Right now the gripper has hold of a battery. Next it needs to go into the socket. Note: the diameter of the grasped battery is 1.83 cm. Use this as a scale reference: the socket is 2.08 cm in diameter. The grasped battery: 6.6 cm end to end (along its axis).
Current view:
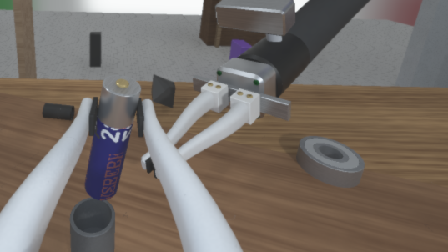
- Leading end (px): [101, 186]
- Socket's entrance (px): [92, 215]
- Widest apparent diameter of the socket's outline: 39 px
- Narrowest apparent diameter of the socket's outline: 33 px
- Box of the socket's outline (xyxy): [73, 199, 111, 233]
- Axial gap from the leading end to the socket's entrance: 13.5 mm
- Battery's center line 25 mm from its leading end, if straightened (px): [101, 147]
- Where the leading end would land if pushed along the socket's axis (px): [100, 205]
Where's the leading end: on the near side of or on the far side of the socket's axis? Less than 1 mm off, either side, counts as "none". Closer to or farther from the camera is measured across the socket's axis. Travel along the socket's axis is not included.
Far side
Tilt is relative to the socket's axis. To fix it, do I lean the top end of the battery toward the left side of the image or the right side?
Left side
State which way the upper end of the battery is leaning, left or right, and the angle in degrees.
Right, 8 degrees
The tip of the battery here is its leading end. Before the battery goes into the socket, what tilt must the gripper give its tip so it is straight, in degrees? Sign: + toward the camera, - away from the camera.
+6°
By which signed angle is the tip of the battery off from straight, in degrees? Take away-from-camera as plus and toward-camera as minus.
+6°
